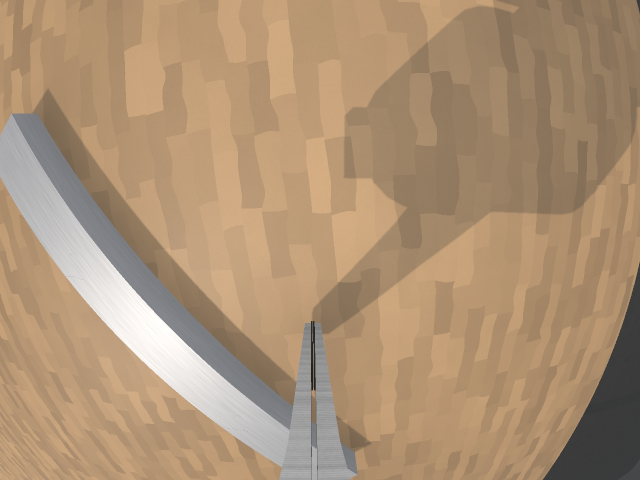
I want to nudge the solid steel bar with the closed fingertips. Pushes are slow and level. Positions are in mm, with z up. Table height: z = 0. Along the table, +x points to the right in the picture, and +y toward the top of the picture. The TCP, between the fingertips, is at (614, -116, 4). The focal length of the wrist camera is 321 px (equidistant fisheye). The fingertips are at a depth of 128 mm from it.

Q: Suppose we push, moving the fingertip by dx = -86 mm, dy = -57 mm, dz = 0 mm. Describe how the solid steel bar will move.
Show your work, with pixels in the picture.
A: The push goes from (312, 333) to (157, 410).
In the picture, it goes mostly left.
The center of mass is at (170, 341). Projected to the push's height, it's at (173, 336).
The push's line passes below the center of mass.
Pushing left, below the center of mass, turns it clockwise.
Answer: It slides, and turns clockwise by about 30° (seen from above).
